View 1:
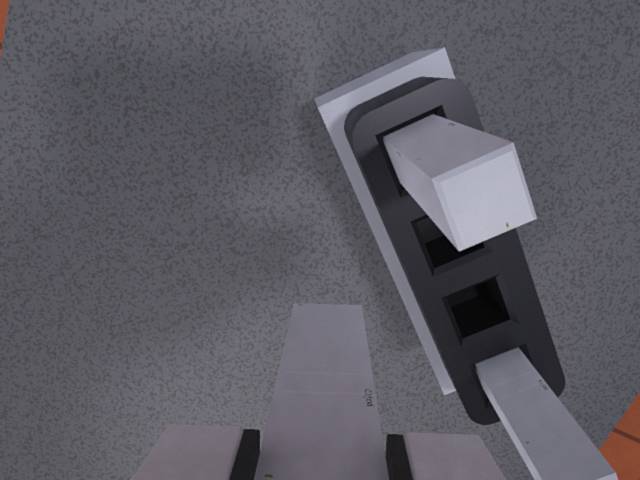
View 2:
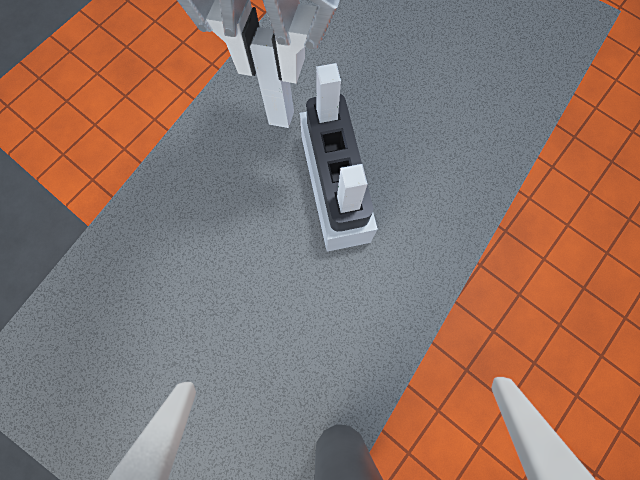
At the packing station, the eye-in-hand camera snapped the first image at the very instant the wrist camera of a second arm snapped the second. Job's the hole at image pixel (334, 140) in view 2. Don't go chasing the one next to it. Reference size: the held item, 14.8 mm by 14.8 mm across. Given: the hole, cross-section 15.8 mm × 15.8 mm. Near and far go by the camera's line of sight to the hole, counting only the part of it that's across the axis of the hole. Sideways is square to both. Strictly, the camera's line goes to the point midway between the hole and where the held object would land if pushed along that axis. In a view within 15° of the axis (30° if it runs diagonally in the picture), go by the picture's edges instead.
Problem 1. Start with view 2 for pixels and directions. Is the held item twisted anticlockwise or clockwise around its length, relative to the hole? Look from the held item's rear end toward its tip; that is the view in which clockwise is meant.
clockwise
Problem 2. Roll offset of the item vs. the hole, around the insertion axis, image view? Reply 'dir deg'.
cw 26
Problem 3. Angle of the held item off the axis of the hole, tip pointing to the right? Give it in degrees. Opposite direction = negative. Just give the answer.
2
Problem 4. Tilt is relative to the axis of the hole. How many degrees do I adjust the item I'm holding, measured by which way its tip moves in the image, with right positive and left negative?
-2°
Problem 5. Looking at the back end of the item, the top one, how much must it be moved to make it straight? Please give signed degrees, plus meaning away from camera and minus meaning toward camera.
-7°
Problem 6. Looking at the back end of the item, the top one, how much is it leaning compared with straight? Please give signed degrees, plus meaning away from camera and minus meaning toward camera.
+7°
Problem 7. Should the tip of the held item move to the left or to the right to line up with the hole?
right
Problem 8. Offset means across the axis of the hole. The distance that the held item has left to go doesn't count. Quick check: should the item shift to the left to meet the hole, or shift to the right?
It should shift to the right.
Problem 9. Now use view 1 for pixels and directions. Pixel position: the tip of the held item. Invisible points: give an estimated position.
[327, 333]
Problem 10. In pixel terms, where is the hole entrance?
[452, 236]
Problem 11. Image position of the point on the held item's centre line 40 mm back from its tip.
[323, 450]
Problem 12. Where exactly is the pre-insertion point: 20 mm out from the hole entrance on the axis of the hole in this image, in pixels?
[476, 263]
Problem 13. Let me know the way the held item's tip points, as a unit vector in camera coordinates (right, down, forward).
[0.03, -0.23, 0.97]
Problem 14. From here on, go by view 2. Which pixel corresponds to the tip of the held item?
[281, 118]
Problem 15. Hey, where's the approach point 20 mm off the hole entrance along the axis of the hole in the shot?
[335, 127]
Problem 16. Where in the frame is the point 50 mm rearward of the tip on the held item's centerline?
[271, 65]
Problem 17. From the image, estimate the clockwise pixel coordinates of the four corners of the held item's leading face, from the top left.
[275, 110], [292, 113], [287, 127], [270, 124]
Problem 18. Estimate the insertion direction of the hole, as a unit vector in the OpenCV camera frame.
[0.00, 0.24, 0.97]
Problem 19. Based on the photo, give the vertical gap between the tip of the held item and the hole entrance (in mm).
35.5 mm
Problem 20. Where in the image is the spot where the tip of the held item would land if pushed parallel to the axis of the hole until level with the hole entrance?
[285, 142]
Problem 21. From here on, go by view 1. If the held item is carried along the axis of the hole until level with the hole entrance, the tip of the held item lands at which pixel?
[321, 271]
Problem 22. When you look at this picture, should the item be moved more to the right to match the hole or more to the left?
right
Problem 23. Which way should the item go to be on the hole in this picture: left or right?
right
